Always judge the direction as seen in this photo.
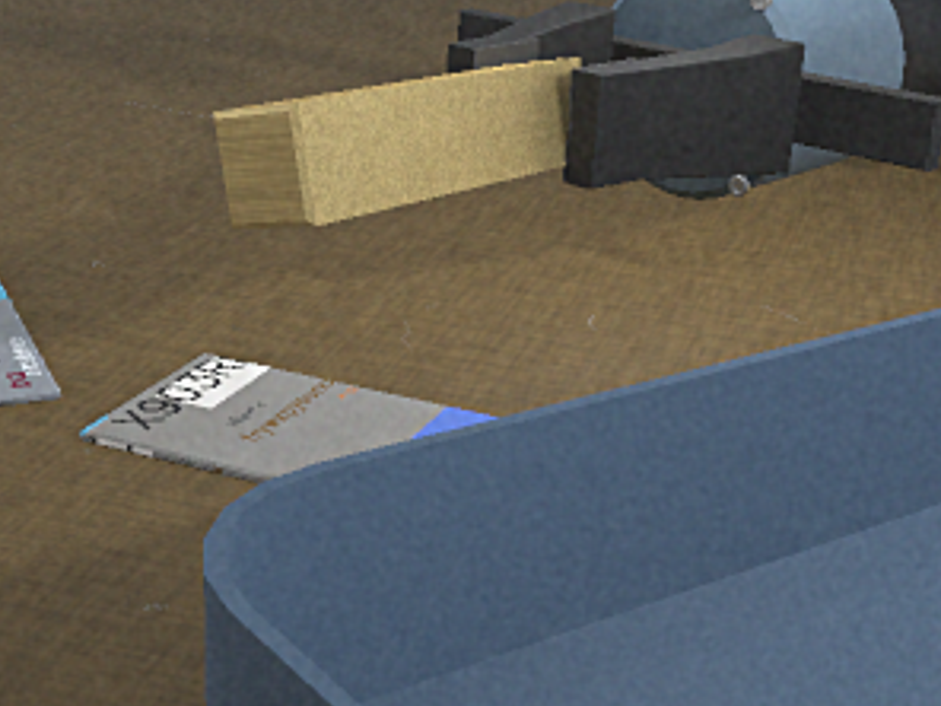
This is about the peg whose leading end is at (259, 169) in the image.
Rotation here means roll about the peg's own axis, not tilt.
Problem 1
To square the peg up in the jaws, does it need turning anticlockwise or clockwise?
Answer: clockwise
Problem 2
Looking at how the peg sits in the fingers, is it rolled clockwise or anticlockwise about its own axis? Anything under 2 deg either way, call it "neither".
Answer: anticlockwise
